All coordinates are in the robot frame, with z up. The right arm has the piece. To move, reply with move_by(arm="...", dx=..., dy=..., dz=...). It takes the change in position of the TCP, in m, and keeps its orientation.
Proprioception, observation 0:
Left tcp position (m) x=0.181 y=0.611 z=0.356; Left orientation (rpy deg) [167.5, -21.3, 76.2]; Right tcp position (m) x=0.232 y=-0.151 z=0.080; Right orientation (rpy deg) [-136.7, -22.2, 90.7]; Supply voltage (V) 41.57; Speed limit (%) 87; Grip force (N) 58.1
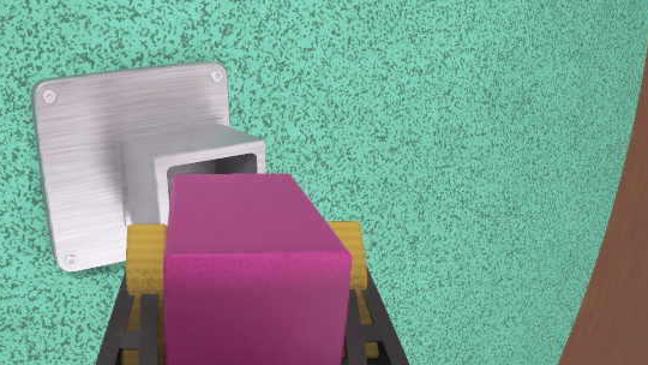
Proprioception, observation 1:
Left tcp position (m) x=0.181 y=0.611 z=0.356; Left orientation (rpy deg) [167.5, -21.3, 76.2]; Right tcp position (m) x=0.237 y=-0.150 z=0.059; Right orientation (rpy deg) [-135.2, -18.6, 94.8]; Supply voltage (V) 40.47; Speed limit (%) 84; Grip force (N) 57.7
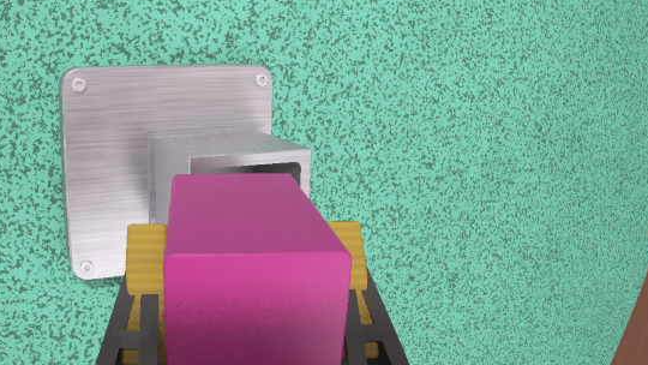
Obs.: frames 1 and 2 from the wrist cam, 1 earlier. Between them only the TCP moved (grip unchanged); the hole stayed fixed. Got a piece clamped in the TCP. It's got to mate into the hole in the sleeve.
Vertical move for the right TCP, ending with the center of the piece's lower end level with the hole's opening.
move_by(arm="right", dx=0.000, dy=0.000, dz=-0.016)
